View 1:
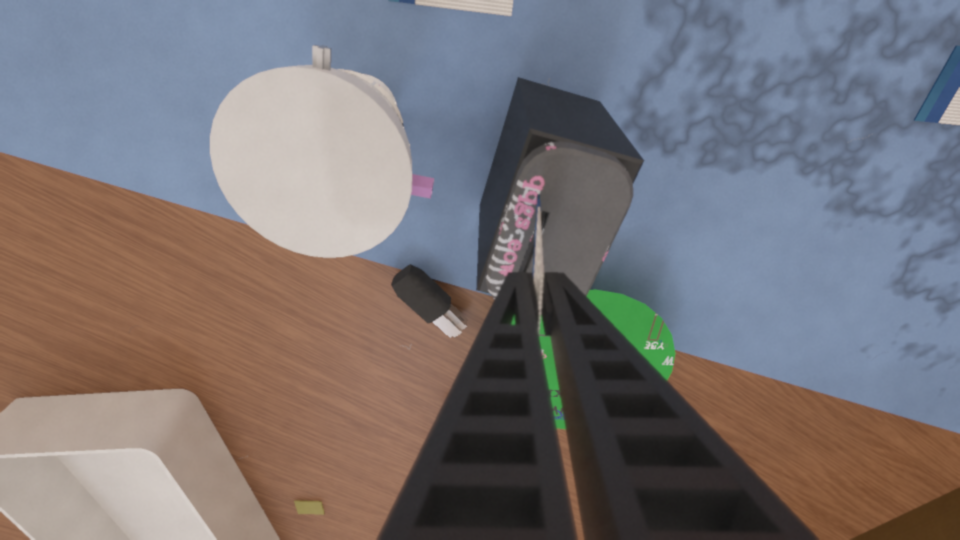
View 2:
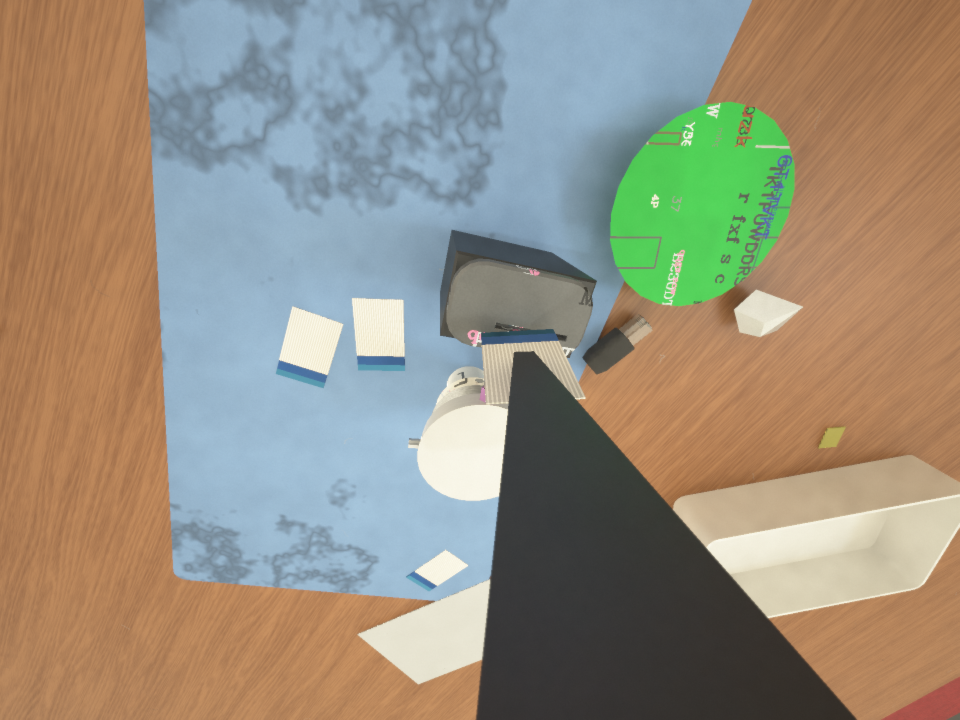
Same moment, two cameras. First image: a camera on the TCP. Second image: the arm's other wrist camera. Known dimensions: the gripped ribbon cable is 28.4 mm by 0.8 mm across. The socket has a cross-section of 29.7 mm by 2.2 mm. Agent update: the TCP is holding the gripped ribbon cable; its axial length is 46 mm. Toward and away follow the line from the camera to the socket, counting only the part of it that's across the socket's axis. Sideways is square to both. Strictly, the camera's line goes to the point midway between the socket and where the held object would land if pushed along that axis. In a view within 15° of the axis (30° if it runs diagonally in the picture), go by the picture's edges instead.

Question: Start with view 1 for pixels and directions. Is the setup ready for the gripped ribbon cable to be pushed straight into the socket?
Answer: Not yet. Tilt the gripped ribbon cable's back end 3.2° to the right and 4.6° further from the camera, pivoting on its tip. Roll it 15.7° clockwise, as seen from its back end. Shift the gripped ribbon cable 2.5 mm to the left and 5.8 mm further from the camera. Then slide it straight in.
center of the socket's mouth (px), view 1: (529, 254)
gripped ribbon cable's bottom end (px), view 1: (535, 239)
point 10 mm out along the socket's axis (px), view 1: (531, 272)
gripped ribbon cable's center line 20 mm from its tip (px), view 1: (536, 272)
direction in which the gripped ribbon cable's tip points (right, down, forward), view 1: [0.09, -0.48, 0.87]
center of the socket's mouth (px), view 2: (531, 332)
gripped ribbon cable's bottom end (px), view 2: (517, 331)
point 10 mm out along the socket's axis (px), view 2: (537, 342)
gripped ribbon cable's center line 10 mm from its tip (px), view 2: (520, 343)
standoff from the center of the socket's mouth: 1.6 mm
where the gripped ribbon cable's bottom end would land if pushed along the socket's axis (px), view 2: (516, 330)
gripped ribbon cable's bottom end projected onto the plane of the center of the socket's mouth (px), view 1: (535, 236)
